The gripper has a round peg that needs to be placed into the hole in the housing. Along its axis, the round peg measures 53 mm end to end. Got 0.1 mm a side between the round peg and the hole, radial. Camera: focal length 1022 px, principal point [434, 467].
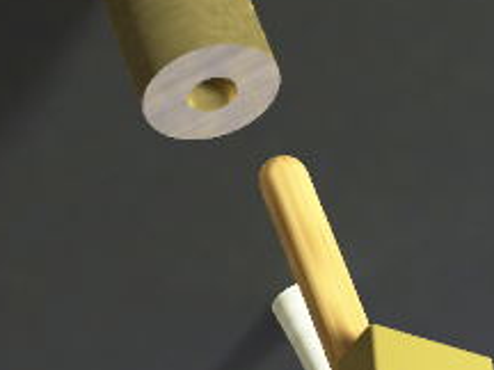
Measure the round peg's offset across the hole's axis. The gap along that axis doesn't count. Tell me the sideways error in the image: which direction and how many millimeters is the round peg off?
Right, 3.8 mm
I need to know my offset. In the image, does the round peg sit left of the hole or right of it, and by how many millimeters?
Right of it, 3.8 mm
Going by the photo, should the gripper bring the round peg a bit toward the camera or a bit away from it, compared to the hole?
A bit away from the camera, 1.6 mm.
